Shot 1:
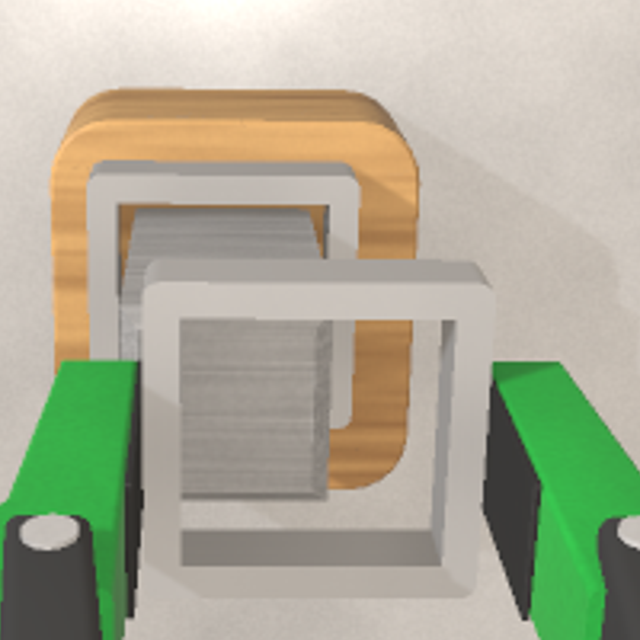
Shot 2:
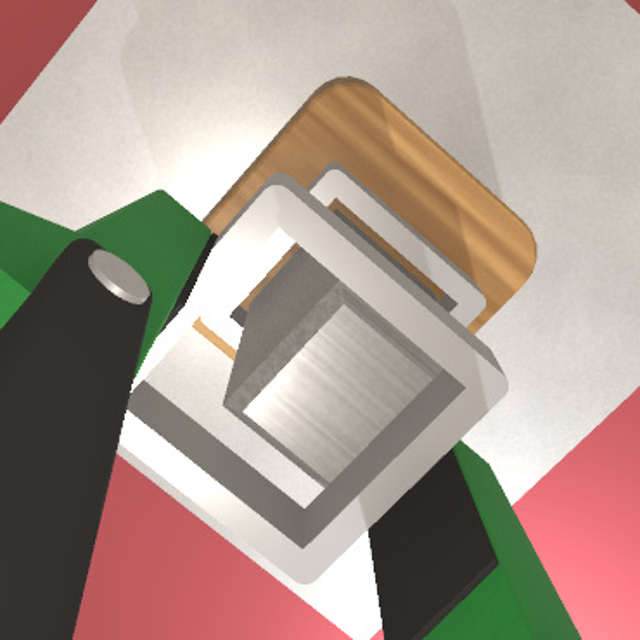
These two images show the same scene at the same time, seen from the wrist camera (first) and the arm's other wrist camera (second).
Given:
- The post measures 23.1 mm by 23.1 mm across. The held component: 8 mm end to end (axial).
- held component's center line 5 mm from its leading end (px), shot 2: x=292, y=383
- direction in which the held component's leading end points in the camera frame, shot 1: [-0.01, -0.29, 0.96]
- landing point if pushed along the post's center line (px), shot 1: x=308, y=410
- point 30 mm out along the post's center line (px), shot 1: x=230, y=546
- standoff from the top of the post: 1.0 mm
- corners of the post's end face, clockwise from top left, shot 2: x=343, y=304, x=458, y=401, x=355, y=503, x=242, y=411
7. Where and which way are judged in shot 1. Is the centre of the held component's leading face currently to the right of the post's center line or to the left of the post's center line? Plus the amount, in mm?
9.0 mm right
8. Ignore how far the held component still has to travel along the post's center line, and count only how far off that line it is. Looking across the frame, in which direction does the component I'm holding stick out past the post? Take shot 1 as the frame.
To the right.
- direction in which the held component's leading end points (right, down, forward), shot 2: [0.03, -0.21, 0.98]
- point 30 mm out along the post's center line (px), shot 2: x=361, y=564
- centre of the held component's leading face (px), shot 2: x=294, y=366
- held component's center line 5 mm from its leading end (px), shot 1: x=312, y=433
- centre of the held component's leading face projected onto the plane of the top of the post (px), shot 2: x=294, y=362
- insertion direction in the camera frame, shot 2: [0.03, -0.21, 0.98]
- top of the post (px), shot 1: x=225, y=412
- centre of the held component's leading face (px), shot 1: x=309, y=414
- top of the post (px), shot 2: x=349, y=406
